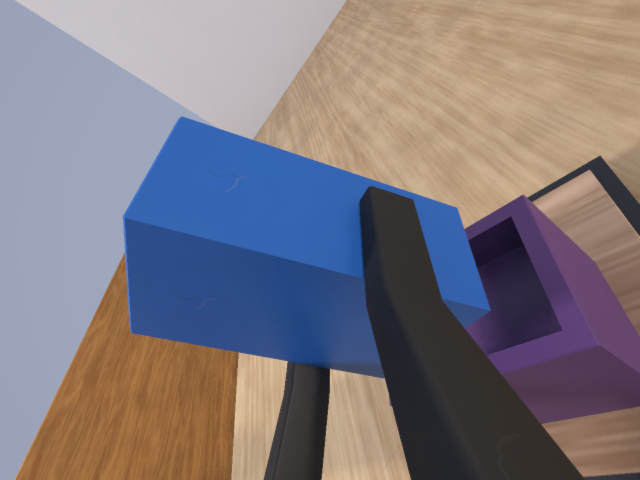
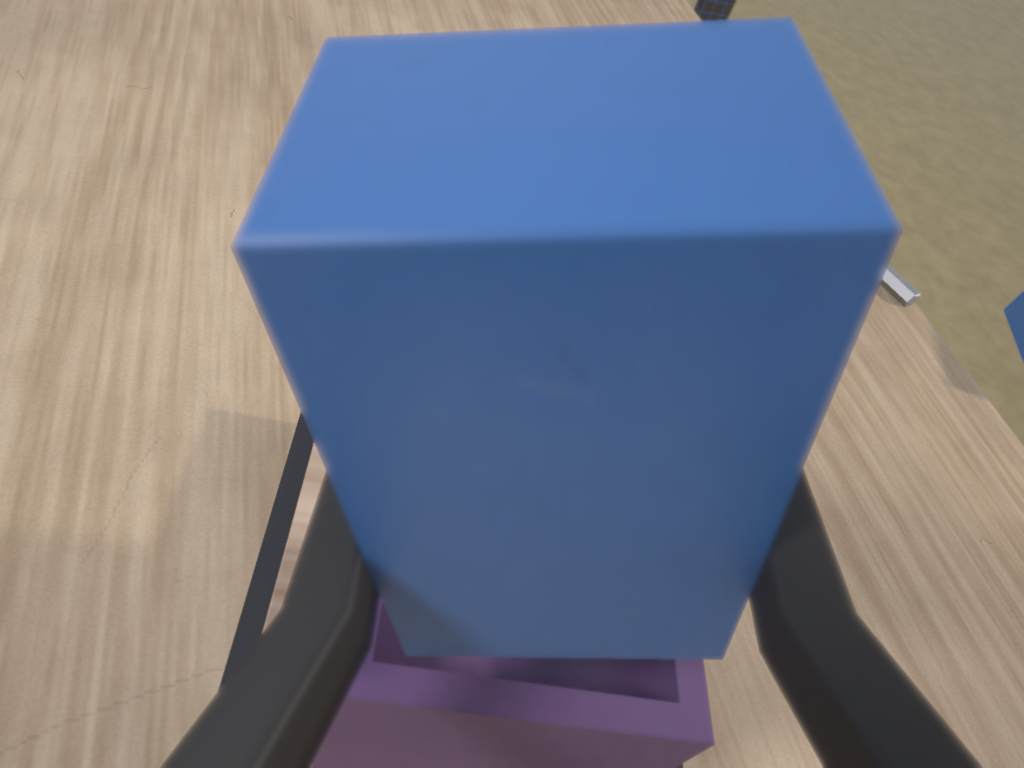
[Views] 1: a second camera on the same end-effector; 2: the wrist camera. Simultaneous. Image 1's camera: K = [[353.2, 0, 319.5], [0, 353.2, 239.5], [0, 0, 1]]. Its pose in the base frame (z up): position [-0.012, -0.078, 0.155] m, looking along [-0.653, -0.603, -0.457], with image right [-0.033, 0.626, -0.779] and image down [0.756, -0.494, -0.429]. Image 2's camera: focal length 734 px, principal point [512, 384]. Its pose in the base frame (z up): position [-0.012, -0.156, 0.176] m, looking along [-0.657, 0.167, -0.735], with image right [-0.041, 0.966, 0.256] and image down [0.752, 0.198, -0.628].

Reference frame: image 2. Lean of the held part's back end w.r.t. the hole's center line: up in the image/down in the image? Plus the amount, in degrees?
up, 1°

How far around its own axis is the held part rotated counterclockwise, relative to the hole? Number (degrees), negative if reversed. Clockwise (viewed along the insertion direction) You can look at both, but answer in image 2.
0

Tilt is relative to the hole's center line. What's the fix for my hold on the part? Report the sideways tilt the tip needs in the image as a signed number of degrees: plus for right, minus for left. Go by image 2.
-18°

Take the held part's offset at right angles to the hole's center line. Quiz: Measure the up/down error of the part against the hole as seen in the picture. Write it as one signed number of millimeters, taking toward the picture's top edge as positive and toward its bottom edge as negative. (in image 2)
-5.0 mm

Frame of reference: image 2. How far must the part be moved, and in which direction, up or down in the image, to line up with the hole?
5.0 mm up

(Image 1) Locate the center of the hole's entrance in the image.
[454, 301]

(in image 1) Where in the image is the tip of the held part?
[422, 298]

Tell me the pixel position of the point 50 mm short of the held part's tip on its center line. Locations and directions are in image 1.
[239, 252]

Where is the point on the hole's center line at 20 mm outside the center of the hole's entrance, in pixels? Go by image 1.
[409, 276]

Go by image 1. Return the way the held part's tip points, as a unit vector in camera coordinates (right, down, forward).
[0.93, 0.26, 0.25]

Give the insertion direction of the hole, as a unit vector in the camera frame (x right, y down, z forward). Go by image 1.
[0.78, 0.43, 0.46]

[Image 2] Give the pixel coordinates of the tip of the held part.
[560, 556]

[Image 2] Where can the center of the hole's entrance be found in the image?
[534, 572]

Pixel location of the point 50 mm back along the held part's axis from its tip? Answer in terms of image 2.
[557, 302]

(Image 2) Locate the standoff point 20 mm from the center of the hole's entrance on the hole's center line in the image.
[572, 512]

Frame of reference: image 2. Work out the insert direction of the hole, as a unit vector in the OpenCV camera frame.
[-0.26, 0.63, 0.73]

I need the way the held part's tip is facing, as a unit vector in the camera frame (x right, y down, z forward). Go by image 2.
[0.06, 0.66, 0.75]

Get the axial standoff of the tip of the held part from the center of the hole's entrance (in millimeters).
15.5 mm

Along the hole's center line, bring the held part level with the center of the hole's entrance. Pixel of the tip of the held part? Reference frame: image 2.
[531, 600]

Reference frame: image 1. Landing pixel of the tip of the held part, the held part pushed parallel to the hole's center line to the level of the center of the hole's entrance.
[457, 317]

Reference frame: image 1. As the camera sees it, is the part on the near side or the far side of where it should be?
the near side

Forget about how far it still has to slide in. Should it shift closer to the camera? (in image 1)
No
